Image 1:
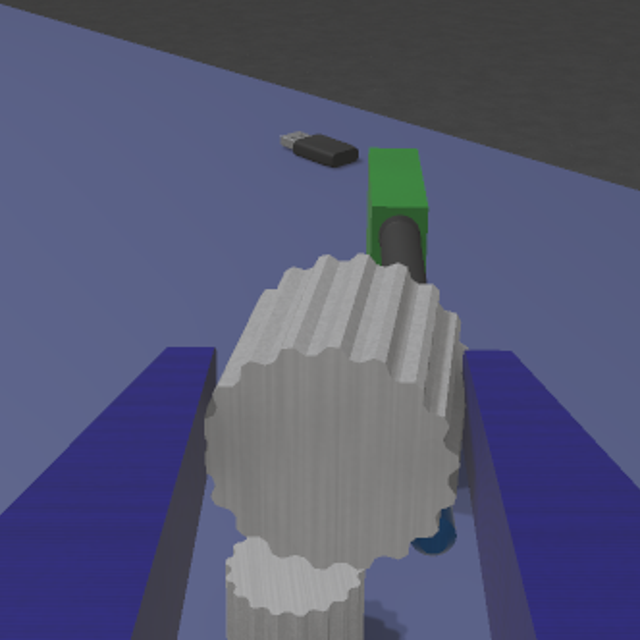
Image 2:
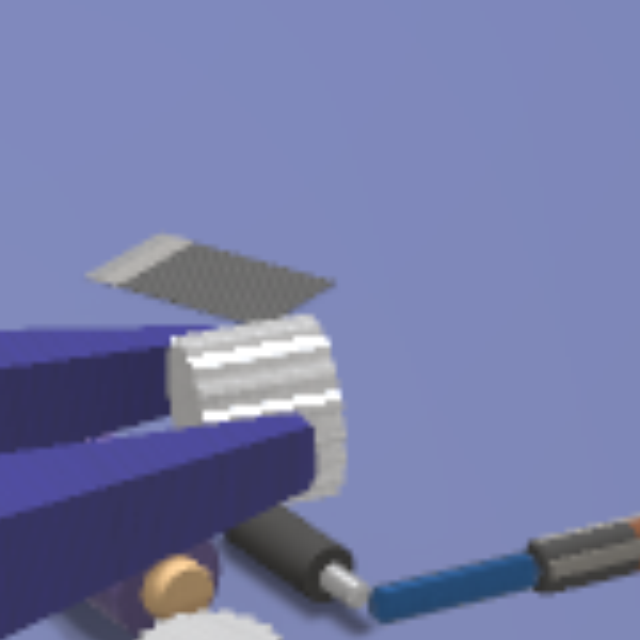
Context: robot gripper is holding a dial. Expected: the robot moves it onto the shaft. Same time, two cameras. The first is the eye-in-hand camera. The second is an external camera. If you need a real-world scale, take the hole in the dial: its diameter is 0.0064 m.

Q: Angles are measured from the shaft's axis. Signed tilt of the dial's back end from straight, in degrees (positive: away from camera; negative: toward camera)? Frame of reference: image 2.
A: +8.7°
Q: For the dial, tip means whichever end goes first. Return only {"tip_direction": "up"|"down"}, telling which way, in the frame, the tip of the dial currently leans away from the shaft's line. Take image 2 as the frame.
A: {"tip_direction": "down"}
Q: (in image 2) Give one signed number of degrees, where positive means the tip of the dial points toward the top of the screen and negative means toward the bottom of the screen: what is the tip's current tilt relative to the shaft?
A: -2.7
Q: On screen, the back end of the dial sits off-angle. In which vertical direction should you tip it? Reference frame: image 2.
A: Down
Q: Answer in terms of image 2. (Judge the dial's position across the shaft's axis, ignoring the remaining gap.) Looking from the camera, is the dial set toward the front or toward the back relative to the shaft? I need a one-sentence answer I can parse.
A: It is set toward the front.
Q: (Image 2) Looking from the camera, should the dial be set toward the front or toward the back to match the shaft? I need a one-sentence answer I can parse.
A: It should be set toward the back.
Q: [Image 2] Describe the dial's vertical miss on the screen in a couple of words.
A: Too far up
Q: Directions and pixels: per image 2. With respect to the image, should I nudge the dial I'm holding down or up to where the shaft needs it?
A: down
